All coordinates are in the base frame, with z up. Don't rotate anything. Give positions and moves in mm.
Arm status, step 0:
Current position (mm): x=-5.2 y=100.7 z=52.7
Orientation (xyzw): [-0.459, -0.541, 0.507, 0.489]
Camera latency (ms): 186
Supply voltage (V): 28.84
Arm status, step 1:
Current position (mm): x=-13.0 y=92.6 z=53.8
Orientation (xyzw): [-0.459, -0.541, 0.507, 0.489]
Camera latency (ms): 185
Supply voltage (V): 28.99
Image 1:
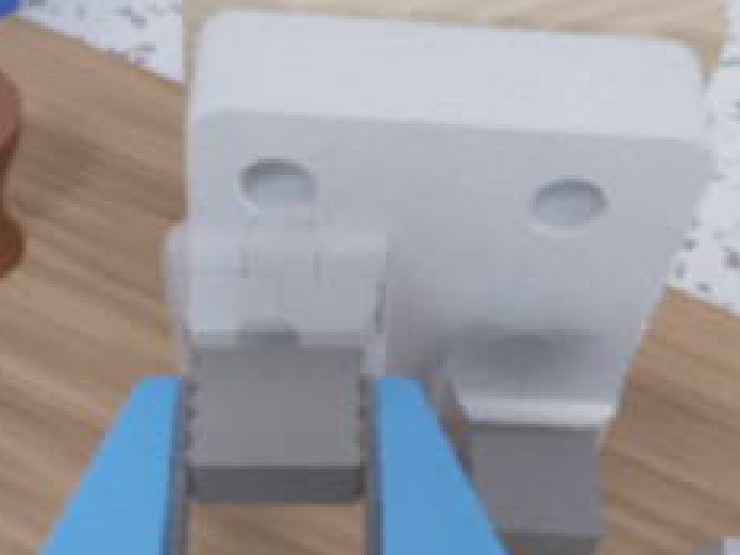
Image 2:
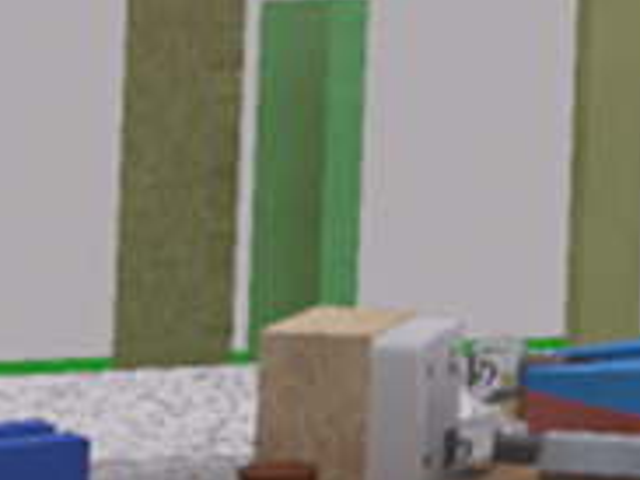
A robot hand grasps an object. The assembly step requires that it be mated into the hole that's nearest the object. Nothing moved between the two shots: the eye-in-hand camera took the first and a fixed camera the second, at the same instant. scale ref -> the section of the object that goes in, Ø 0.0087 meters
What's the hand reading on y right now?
92.6 mm
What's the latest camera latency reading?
185 ms
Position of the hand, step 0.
x=-5.2 y=100.7 z=52.7
